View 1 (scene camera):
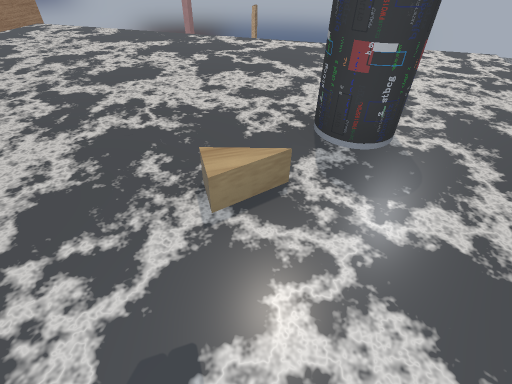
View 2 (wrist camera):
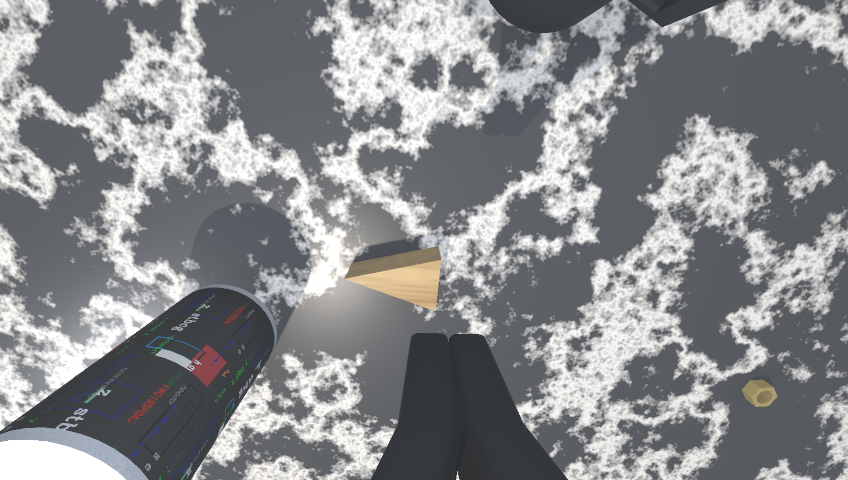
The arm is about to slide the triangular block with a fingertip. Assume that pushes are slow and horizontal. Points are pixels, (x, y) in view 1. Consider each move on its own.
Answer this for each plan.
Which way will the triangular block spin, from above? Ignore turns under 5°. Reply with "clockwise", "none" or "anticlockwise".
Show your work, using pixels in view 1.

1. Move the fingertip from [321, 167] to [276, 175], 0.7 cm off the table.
Center of mass: [234, 174]
The line of the push goes through the center of mass.
That leaves almost no lever to turn it.
Answer: none

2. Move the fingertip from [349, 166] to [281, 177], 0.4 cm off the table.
Center of mass: [234, 174]
The line of the push goes through the center of mass.
That leaves almost no lever to turn it.
Answer: none

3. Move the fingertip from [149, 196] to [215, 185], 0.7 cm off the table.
Center of mass: [234, 174]
The line of the push goes through the center of mass.
That leaves almost no lever to turn it.
Answer: none

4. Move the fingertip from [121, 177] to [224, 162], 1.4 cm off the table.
Center of mass: [234, 174]
Looking along the push, its line passes 1.3 cm left of the center of mass.
Pushing on the left turns it clockwise.
Answer: clockwise

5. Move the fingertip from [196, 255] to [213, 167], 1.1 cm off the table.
Center of mass: [234, 174]
Looking along the push, its line passes 1.4 cm left of the center of mass.
Pushing on the left turns it clockwise.
Answer: clockwise

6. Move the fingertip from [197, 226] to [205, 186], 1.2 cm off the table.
Center of mass: [234, 174]
Looking along the push, its line passes 1.6 cm left of the center of mass.
Pushing on the left turns it clockwise.
Answer: clockwise

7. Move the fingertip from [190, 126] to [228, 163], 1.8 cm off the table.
Center of mass: [234, 174]
Looking along the push, its line passes 0.1 cm right of the center of mass.
The fingertip meets that side 33° from head-on, so it slides along it, and the force ends up right of the center of mass.
That turns it counterclockwise.
Answer: anticlockwise

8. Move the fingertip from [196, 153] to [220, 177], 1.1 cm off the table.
Center of mass: [234, 174]
Looking along the push, its line passes 0.8 cm right of the center of mass.
Pushing on the right turns it counterclockwise.
Answer: anticlockwise
